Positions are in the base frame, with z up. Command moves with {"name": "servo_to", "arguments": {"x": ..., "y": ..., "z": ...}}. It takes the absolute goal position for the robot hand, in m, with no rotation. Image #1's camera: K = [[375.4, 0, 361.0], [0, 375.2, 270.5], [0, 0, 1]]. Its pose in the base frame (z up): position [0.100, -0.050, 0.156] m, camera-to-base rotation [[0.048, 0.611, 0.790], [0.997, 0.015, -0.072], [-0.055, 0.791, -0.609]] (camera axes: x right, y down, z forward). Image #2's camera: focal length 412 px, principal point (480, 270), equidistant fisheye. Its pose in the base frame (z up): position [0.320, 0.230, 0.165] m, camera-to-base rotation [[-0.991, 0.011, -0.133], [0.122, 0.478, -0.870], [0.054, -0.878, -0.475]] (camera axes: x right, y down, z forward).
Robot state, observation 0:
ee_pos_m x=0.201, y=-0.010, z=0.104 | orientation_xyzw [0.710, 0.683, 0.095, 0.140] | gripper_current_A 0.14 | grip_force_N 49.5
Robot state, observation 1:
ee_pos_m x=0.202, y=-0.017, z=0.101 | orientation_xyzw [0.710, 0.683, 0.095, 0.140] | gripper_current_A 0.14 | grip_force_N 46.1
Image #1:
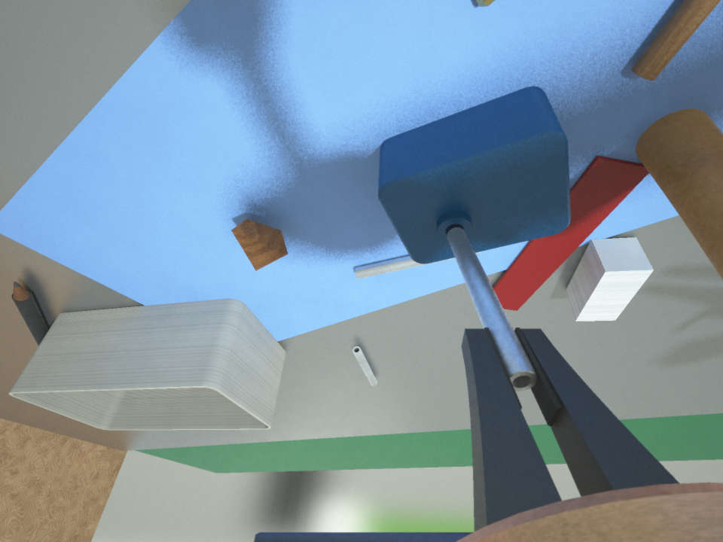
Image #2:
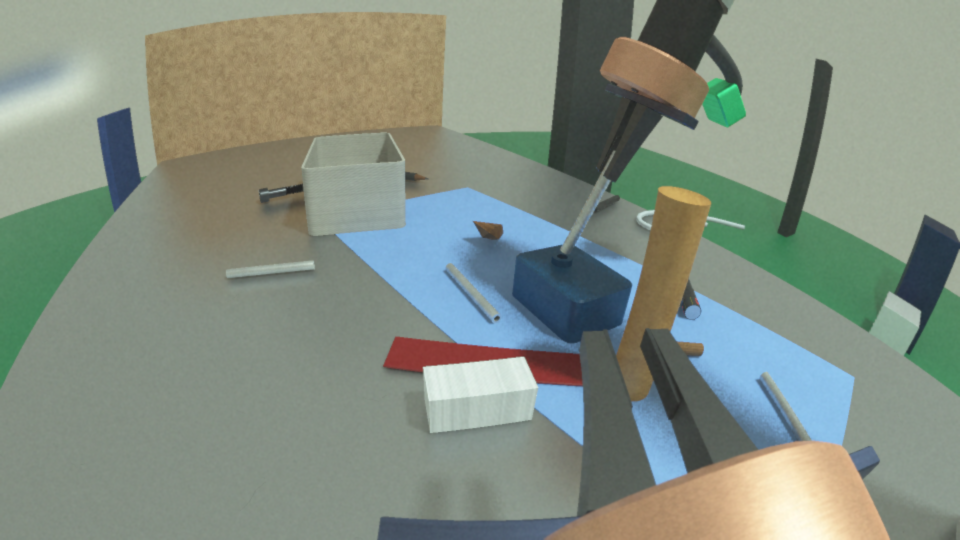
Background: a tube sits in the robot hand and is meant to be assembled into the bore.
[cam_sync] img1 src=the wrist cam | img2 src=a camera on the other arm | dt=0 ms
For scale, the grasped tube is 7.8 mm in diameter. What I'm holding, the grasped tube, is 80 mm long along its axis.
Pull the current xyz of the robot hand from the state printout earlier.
x=0.202, y=-0.017, z=0.101
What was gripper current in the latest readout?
0.14 A
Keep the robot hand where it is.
{"name": "servo_to", "arguments": {"x": 0.202, "y": -0.017, "z": 0.101}}
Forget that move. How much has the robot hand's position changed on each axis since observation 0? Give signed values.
x=0.001, y=-0.007, z=-0.003
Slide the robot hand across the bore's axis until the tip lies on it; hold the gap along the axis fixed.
{"name": "servo_to", "arguments": {"x": 0.203, "y": -0.017, "z": 0.101}}
